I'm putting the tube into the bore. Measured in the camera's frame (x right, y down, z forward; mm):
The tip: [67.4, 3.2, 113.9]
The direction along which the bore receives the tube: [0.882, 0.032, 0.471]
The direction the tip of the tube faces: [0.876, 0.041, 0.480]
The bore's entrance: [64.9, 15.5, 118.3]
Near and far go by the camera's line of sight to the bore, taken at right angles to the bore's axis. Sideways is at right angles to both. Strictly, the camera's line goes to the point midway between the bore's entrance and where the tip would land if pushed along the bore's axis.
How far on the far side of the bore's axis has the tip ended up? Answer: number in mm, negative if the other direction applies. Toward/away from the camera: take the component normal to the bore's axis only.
-6

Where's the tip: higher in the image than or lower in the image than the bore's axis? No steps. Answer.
higher

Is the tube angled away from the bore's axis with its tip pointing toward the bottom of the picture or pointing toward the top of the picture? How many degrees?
0°

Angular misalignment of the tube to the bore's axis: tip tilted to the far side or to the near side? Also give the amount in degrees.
1° to the far side
